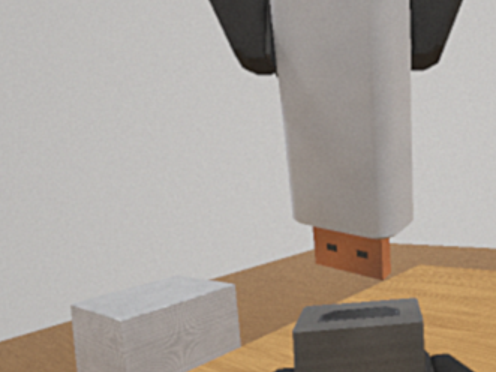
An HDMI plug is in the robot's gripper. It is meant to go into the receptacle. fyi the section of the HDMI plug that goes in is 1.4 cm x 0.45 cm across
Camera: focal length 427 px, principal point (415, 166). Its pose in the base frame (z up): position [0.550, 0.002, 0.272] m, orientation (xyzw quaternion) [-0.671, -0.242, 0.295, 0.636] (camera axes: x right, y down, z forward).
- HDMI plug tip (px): (355, 267)
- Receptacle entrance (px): (360, 313)
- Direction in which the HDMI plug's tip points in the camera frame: [0.02, 0.96, 0.28]
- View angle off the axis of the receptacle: 71°
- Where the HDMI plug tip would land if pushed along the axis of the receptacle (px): (358, 326)

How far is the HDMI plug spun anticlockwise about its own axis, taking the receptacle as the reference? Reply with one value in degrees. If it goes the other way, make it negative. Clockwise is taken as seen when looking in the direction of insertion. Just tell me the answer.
-31

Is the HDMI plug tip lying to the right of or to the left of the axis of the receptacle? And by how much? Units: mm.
Left, 0.4 mm

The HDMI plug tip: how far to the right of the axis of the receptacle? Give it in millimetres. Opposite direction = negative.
-0.4

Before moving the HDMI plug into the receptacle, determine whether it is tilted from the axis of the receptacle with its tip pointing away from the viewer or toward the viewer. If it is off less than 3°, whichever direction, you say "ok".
Away

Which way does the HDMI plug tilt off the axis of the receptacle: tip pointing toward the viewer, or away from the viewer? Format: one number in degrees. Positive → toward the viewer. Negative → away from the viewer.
-16

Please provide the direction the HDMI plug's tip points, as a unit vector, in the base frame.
[-0.23, 0.14, -0.96]

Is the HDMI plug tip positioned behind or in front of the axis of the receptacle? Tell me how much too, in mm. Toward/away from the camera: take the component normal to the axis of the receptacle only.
In front, 6.8 mm

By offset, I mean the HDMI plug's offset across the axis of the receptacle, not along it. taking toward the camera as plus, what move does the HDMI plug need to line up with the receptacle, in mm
-6.8 mm

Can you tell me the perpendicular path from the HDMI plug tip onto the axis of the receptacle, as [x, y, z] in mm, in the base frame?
[-5.2, 4.4, 0.0]

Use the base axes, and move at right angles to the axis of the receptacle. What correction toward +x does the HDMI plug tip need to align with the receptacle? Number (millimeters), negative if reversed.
-5.2

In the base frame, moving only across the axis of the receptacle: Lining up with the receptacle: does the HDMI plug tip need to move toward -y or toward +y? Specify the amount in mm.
+y, 4.4 mm
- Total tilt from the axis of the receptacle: 16°
